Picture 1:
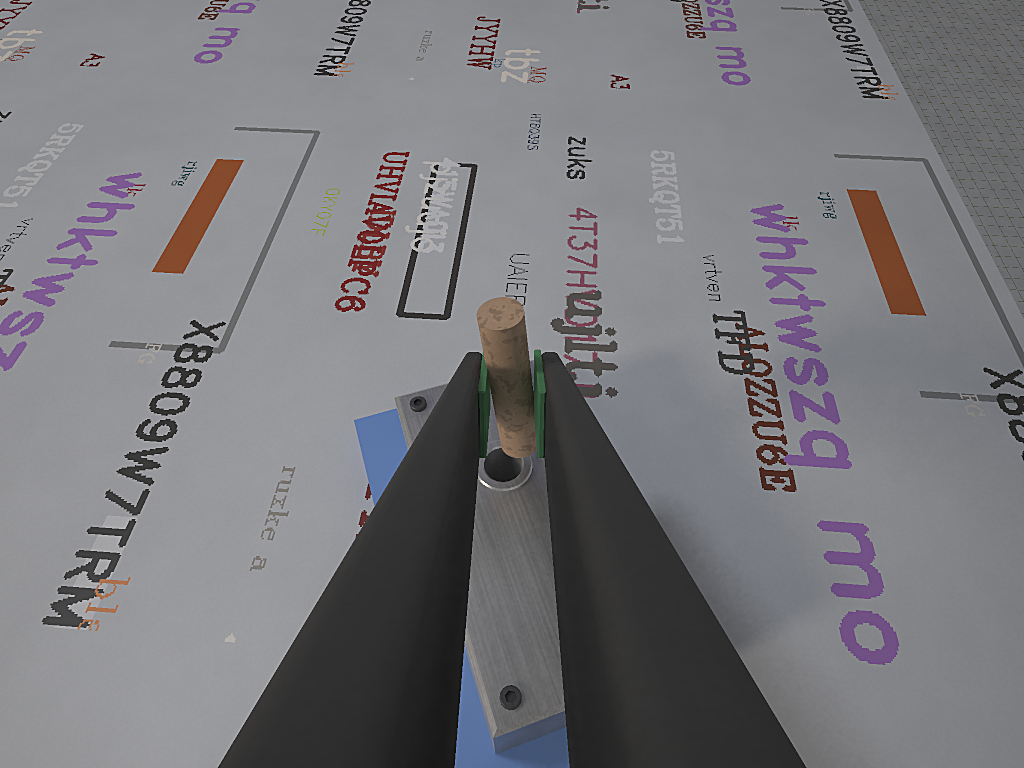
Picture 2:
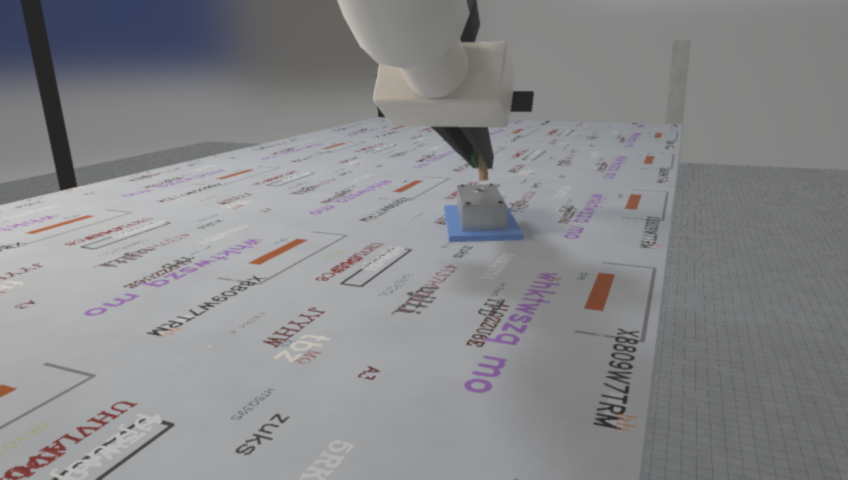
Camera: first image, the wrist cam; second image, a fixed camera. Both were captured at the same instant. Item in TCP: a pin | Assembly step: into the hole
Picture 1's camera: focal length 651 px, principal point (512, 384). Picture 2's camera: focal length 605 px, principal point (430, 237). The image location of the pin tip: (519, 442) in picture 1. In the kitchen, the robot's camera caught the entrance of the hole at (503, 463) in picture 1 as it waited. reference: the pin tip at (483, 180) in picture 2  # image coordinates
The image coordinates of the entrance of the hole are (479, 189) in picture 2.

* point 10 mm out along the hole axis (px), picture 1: (502, 442)
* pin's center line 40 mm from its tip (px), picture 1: (501, 318)
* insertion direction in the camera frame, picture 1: [0.00, 0.59, 0.80]
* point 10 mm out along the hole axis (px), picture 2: (479, 179)
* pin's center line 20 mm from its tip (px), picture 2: (482, 159)
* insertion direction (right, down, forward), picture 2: [0.02, 0.95, 0.30]
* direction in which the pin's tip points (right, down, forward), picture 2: [0.09, 0.98, 0.20]
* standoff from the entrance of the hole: 10 mm
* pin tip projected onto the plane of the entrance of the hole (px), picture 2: (483, 189)
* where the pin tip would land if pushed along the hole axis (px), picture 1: (519, 462)
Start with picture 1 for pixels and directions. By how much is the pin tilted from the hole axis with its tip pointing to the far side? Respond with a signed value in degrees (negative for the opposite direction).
-4
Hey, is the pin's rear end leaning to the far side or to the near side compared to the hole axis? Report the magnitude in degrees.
far side, 4°
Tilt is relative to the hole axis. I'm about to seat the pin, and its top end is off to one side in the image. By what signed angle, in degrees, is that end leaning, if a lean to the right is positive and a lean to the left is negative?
-6°
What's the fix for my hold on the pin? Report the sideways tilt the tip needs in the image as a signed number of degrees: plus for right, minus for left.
-6°
